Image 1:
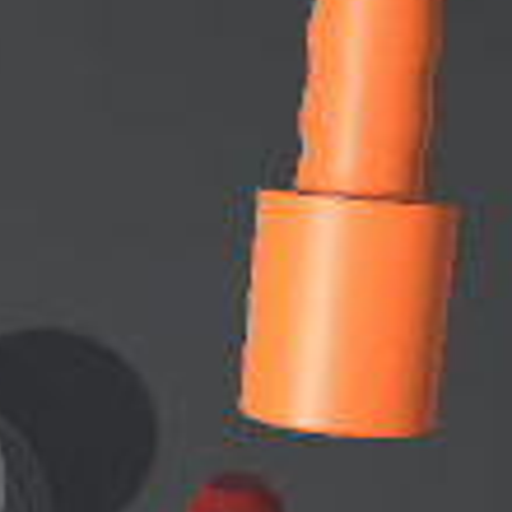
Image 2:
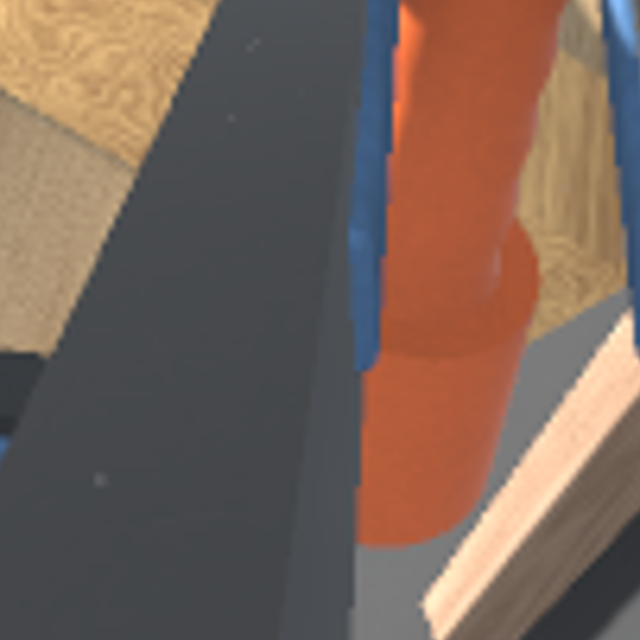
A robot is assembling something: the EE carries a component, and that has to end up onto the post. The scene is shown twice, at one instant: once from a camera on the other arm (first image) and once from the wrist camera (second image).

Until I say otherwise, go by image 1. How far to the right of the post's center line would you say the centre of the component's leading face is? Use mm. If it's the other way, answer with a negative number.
7.6
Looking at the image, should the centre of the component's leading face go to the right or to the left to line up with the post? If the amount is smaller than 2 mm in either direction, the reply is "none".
left
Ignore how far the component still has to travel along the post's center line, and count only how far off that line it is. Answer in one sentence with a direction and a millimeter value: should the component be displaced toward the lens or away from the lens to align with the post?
It should be displaced 9.8 mm toward the lens.
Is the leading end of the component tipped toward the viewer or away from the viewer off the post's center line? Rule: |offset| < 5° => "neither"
toward
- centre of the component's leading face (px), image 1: (336, 418)
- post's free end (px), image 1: (235, 482)
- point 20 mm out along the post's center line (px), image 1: (227, 207)
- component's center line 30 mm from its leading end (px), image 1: (375, 22)
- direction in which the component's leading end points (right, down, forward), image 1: [-0.08, 0.98, 0.18]
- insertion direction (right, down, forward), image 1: [0.03, 0.95, 0.32]
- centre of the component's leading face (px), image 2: (374, 448)
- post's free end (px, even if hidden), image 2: (235, 376)
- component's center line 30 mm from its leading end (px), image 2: (456, 99)
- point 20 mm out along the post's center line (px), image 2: (230, 134)
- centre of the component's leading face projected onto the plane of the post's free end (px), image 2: (374, 465)
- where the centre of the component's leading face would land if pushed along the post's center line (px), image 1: (336, 436)
